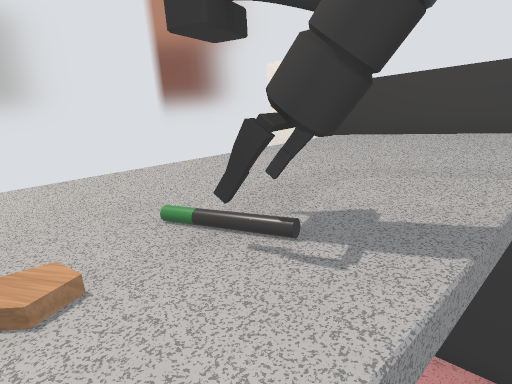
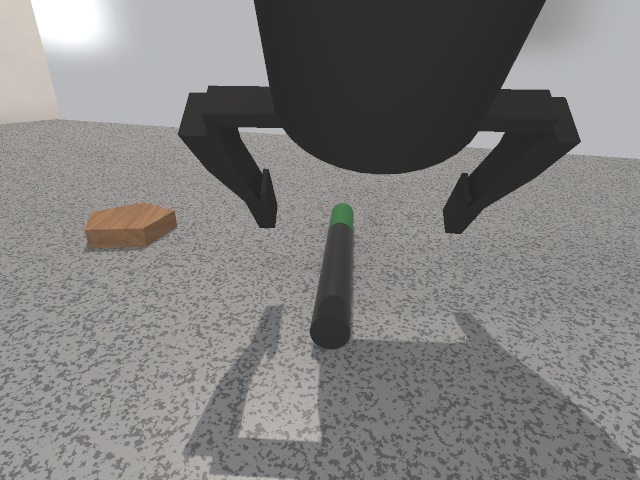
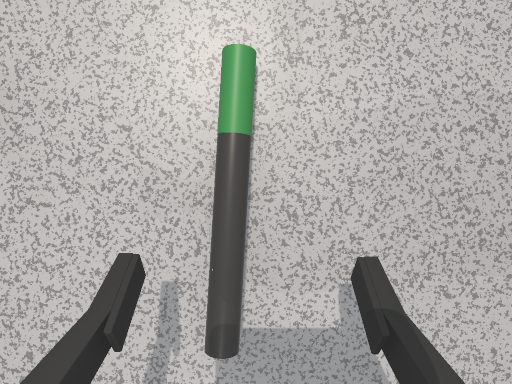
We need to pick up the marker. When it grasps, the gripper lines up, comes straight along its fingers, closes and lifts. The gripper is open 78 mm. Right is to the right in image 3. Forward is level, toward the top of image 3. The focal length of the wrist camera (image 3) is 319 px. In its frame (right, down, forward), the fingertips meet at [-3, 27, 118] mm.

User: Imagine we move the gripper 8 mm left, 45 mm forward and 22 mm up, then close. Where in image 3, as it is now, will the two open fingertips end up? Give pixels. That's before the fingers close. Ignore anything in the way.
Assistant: [93, 131] and [348, 136]

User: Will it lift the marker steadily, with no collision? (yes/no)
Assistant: no

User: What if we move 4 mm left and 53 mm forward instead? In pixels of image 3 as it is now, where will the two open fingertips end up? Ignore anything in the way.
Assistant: [134, 121] and [342, 126]

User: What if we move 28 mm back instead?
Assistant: [142, 341] and [353, 343]
